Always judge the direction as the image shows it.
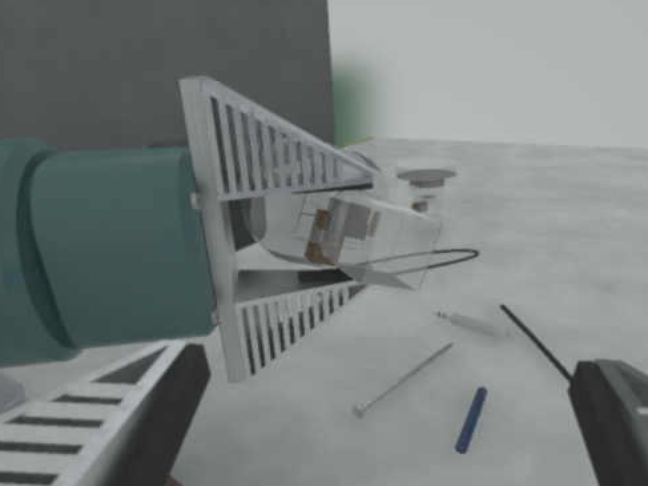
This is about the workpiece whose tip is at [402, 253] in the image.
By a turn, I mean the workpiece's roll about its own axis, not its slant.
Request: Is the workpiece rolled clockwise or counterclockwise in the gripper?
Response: Clockwise
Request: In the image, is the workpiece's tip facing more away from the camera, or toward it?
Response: Toward
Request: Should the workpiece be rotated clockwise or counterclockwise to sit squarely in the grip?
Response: Counterclockwise
